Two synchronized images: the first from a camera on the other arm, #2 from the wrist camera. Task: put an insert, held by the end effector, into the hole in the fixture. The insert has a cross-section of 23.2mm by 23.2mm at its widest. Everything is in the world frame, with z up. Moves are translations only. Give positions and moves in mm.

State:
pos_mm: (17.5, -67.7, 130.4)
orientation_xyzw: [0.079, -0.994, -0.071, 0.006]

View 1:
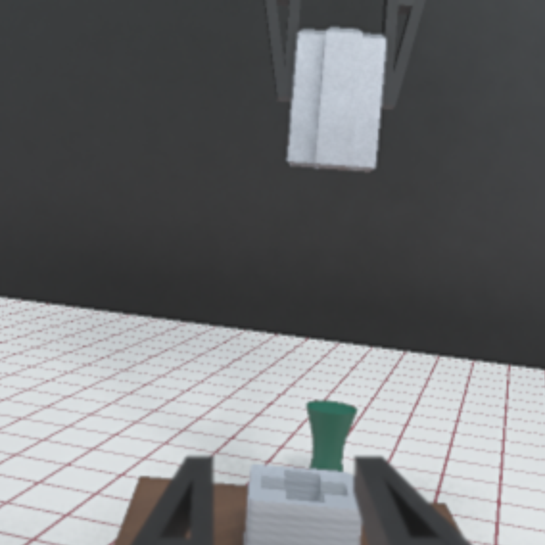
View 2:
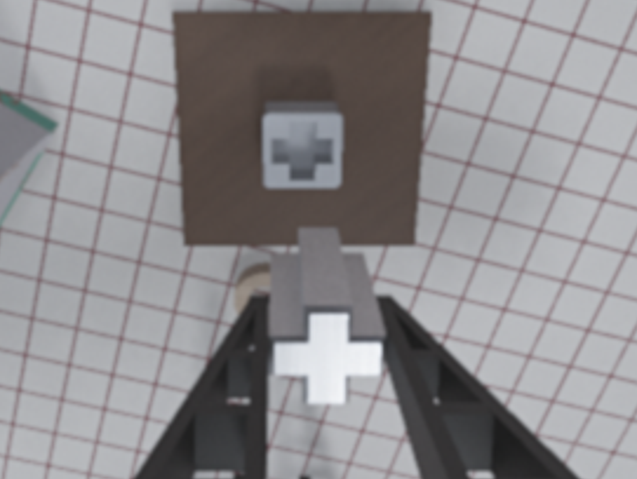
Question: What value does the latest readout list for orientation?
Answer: [0.079, -0.994, -0.071, 0.006]
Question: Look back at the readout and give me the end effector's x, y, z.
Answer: (17.5, -67.7, 130.4)
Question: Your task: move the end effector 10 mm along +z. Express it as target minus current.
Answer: (0.0, 0.0, 10.0)
